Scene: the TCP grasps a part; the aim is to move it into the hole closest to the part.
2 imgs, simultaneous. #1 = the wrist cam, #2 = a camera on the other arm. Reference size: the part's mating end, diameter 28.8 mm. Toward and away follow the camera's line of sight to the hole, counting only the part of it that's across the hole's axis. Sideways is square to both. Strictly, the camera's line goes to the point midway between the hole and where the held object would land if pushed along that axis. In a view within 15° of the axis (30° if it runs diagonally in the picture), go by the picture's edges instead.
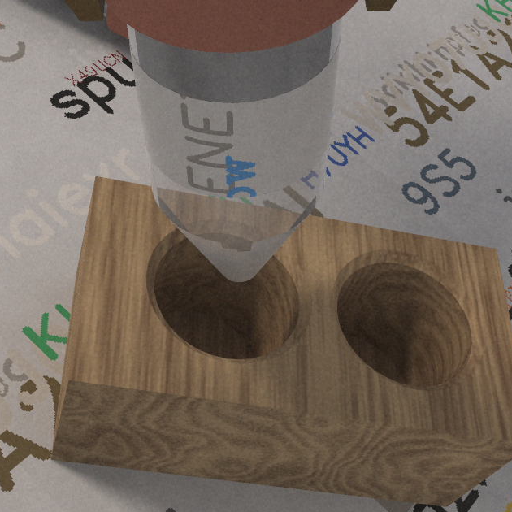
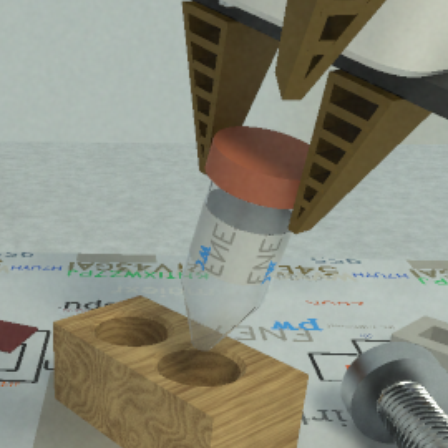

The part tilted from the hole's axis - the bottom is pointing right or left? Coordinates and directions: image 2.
left

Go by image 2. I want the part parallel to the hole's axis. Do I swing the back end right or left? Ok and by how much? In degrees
left, 12°

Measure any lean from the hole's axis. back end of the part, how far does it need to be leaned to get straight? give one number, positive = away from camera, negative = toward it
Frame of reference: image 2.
+11°

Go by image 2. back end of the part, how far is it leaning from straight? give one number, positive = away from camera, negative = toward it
-11°

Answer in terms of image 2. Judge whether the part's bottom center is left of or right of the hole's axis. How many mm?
right, 0.5 mm
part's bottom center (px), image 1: (239, 266)
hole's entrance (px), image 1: (230, 287)
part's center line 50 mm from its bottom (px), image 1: (234, 58)
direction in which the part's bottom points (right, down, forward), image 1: [0.04, 0.54, 0.84]
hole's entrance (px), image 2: (198, 363)
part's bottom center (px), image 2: (201, 344)
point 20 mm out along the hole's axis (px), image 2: (203, 313)
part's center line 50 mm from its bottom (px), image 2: (245, 224)
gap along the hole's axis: 7.7 mm
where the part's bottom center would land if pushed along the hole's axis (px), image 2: (200, 363)
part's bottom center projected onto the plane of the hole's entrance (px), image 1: (229, 288)
